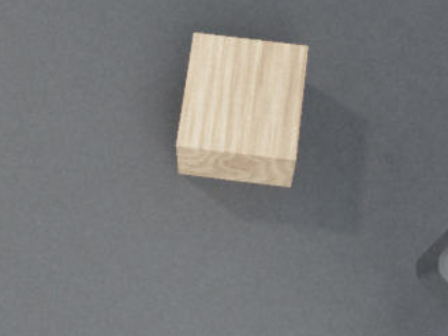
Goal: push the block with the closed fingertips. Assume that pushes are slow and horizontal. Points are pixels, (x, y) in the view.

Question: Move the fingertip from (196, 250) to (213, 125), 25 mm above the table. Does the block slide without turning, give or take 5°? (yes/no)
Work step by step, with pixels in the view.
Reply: In the view, it goes mostly up.
The center of mass is at (242, 110). Projected to the push's height, it's at (242, 105).
The push's line passes left of the center of mass.
Pushing up, left of the center of mass, turns it clockwise.
Answer: no
